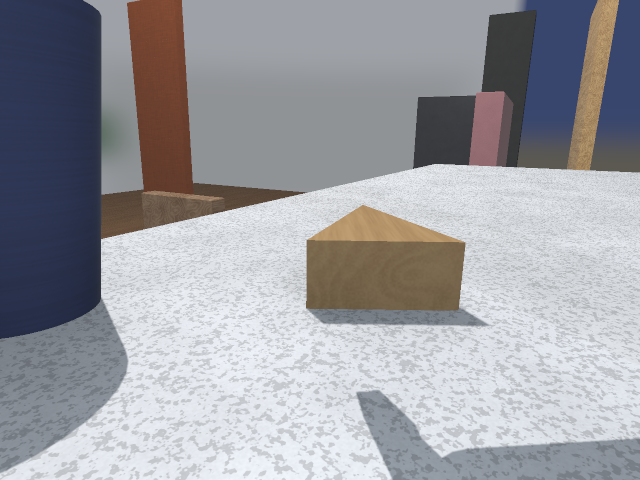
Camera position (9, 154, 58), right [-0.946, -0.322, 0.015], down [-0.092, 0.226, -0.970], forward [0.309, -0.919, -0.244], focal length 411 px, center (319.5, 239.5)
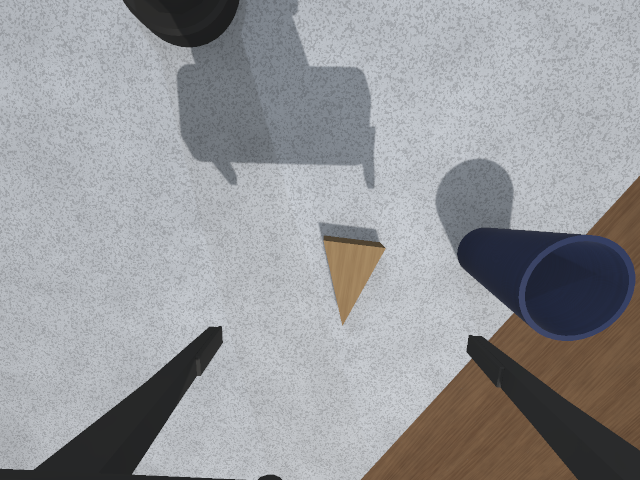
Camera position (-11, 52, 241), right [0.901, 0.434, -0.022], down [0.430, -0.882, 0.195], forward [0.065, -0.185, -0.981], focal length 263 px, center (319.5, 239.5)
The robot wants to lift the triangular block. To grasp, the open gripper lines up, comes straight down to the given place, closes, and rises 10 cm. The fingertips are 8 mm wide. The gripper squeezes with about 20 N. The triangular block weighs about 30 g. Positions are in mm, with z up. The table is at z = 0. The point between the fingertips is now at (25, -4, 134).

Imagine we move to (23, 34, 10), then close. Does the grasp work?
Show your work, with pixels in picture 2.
Open fingertips: (290, 222) and (414, 225)
Their height above the table: 10 mm
Way in: clear.
Between the pads: nothing. They close 9 mm to the side of it.
Answer: No.
